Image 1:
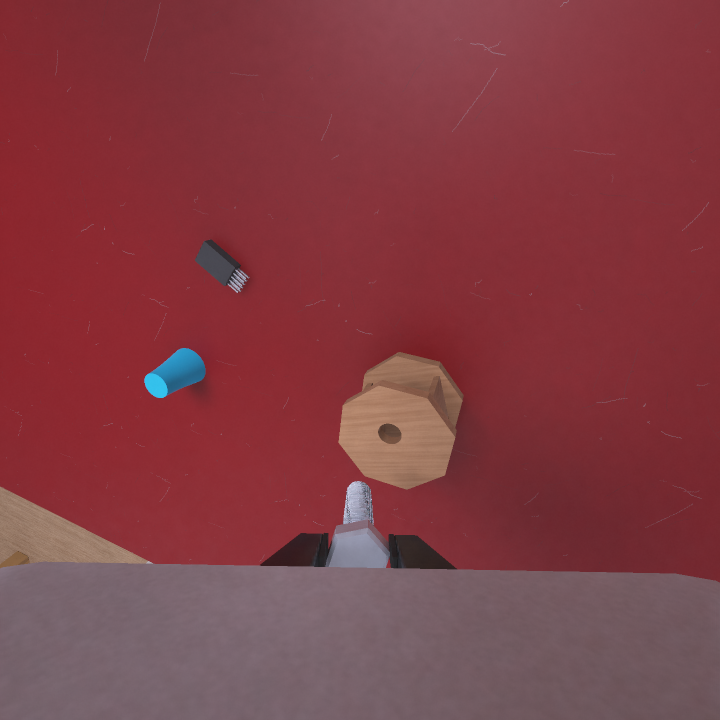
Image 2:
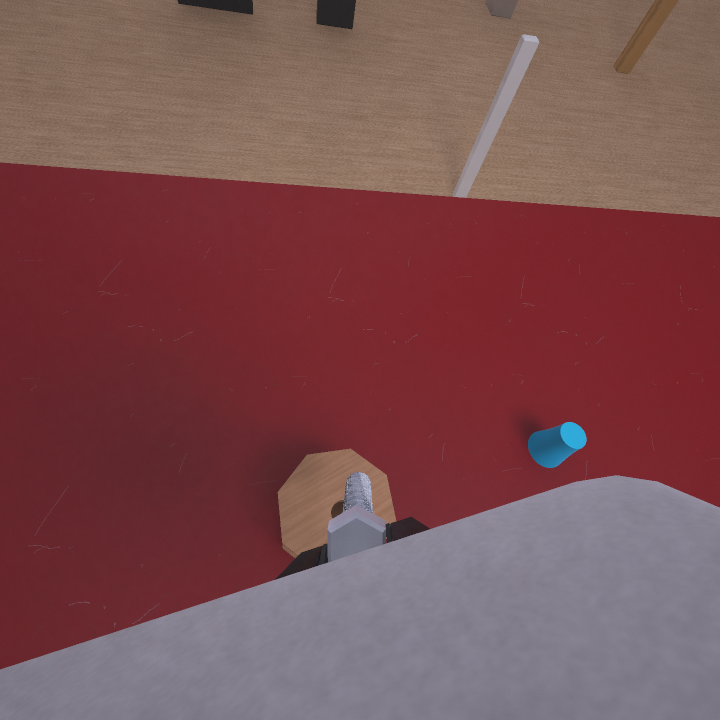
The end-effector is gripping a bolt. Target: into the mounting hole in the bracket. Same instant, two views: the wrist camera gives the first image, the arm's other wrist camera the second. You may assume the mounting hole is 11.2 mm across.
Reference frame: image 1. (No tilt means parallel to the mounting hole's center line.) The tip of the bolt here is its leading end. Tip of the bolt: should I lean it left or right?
Right.

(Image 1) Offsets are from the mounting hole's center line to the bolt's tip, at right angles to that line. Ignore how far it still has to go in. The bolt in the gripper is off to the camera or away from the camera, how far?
Away from the camera, 6.2 mm.

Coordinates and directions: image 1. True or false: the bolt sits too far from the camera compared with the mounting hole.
True

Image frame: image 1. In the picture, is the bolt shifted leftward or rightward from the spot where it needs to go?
It's shifted leftward.

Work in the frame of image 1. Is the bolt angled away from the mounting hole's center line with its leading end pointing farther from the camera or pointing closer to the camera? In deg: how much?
Farther, 29°

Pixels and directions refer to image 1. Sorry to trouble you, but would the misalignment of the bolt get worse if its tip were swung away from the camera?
Yes
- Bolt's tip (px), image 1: (358, 492)
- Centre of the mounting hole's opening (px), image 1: (389, 434)
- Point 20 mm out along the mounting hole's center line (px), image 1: (377, 460)
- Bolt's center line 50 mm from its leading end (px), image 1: (357, 553)
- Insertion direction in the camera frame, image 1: [0.31, -0.40, 0.86]
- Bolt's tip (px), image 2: (358, 483)
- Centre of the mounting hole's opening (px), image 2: (343, 512)
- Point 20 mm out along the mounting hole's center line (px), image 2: (348, 505)
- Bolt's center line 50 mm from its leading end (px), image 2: (357, 540)
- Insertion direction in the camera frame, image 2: [-0.16, 0.47, 0.87]
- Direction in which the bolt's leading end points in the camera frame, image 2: [0.00, -0.01, 1.00]
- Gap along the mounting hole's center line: 35.2 mm
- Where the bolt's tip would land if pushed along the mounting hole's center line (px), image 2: (346, 498)
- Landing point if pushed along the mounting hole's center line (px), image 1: (382, 442)

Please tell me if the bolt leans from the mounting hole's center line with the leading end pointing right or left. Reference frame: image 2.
Right

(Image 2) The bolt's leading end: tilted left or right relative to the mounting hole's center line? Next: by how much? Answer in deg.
Right, 8°
